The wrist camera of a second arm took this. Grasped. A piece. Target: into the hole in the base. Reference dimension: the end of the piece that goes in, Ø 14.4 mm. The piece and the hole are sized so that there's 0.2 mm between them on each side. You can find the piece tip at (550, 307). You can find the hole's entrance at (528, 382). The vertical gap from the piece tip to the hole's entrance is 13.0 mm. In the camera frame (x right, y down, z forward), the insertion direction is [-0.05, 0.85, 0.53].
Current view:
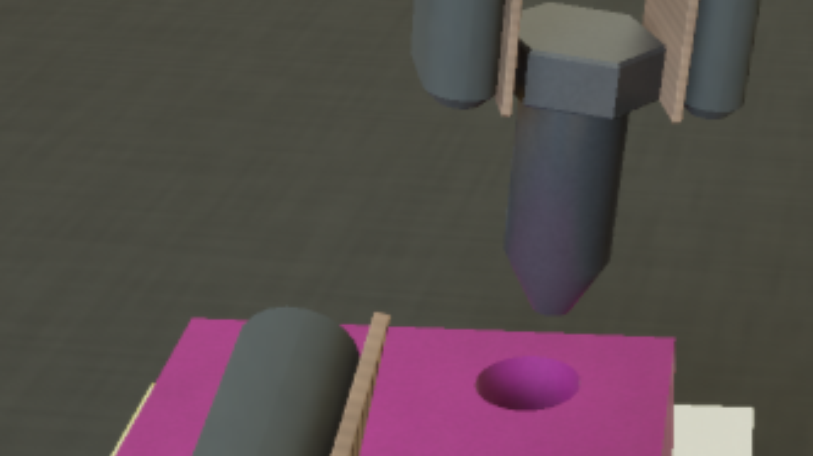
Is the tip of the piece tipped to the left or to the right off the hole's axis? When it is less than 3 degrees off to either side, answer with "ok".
left

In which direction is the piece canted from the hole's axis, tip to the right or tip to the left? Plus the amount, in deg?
left, 7 degrees

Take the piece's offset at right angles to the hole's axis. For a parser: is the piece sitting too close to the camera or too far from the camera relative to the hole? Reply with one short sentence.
It is too close to the camera.

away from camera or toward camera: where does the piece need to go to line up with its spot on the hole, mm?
away from camera, 1 mm

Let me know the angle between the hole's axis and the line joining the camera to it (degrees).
58 degrees

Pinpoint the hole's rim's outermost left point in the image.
(475, 384)

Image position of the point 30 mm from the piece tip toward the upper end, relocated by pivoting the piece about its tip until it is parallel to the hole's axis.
(545, 102)

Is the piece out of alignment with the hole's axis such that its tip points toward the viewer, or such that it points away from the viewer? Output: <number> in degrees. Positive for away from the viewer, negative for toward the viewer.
-1

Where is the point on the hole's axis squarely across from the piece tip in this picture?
(525, 302)

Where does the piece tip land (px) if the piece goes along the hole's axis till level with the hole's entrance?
(553, 387)

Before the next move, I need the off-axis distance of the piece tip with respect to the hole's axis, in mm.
4 mm
